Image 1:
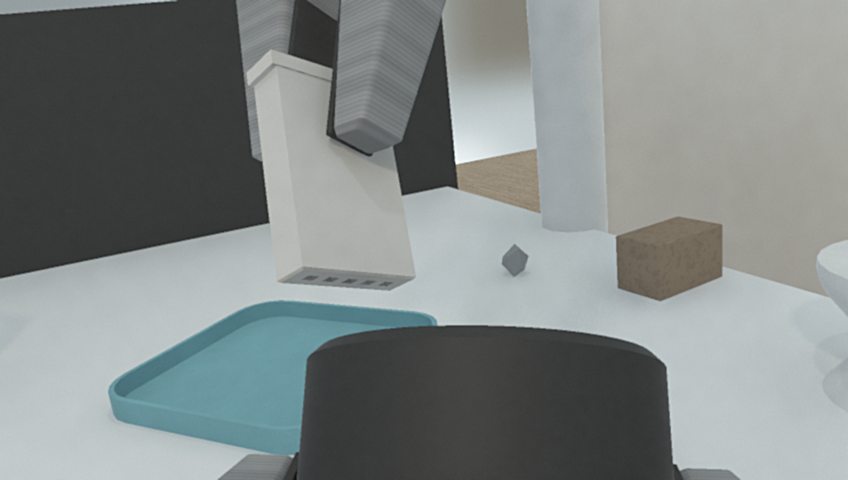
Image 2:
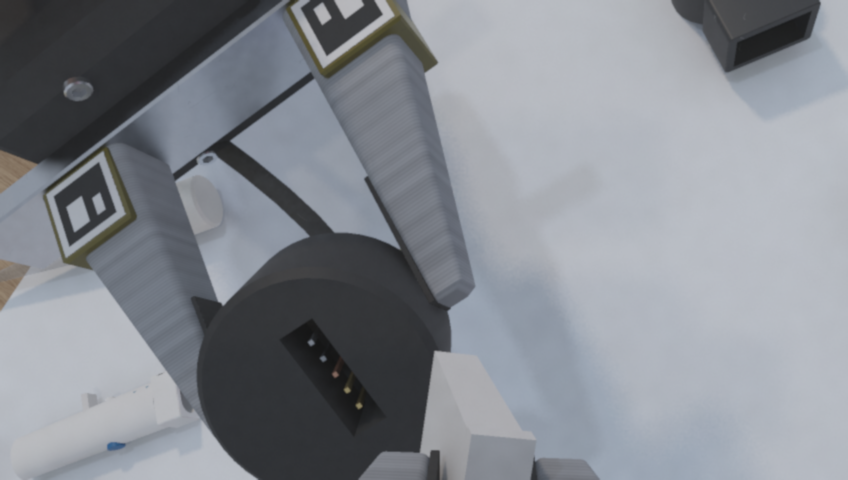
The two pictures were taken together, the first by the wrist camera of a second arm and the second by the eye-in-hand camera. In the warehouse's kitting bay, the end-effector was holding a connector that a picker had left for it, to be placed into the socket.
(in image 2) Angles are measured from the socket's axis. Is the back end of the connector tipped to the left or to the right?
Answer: right
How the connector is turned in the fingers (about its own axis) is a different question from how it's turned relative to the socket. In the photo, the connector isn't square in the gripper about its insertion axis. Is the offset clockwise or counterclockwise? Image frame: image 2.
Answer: Clockwise
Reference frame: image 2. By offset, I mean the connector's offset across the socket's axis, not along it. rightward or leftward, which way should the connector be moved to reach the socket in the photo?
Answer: leftward
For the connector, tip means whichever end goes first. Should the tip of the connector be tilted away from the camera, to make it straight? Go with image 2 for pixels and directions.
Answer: No
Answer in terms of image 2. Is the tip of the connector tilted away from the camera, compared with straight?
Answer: Yes
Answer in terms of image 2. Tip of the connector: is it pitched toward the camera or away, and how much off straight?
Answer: Away, 9°
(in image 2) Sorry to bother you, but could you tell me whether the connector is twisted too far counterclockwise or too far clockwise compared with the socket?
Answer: Clockwise
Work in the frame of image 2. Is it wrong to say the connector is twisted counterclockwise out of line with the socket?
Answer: Yes
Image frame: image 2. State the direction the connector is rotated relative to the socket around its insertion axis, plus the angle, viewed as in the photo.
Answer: clockwise, 43°
